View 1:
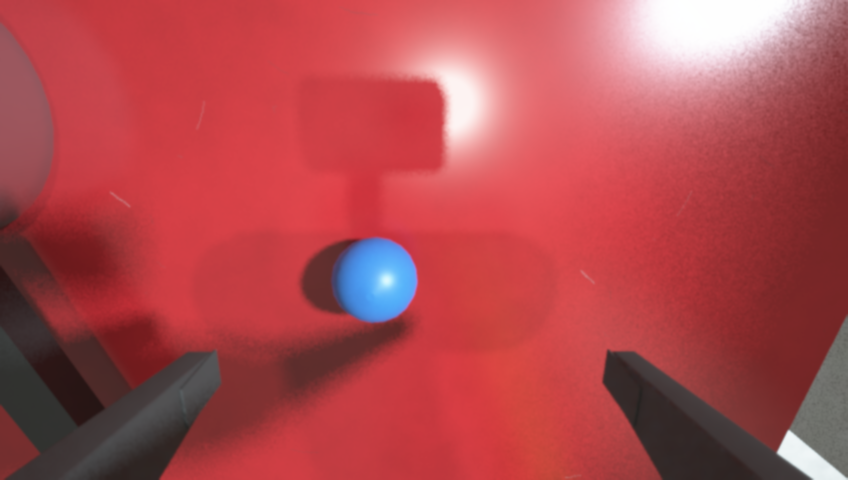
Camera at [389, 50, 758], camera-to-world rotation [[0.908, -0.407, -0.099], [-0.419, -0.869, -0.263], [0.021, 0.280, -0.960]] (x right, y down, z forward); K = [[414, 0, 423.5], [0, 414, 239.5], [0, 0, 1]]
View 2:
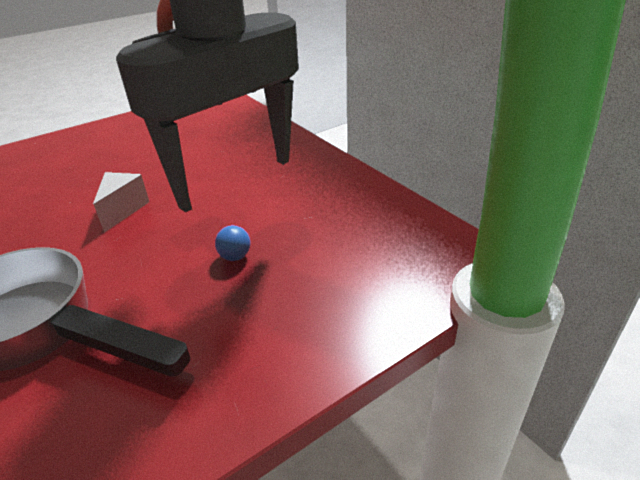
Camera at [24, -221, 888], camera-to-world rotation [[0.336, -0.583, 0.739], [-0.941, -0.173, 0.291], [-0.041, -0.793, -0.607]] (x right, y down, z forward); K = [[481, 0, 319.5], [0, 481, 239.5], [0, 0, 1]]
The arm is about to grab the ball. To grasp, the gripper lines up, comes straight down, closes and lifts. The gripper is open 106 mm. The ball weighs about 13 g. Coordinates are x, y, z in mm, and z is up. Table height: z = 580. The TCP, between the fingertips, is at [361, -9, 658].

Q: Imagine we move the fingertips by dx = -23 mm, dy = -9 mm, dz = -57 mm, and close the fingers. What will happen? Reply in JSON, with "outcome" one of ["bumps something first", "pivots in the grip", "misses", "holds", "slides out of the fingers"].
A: {"outcome": "slides out of the fingers"}

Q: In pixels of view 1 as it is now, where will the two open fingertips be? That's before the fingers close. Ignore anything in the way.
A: [246, 326] and [500, 326]

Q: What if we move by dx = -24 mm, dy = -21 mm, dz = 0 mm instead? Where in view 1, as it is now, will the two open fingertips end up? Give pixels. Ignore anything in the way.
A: [186, 454] and [547, 452]

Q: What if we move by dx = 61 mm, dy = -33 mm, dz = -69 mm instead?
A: [451, 283] and [690, 283]
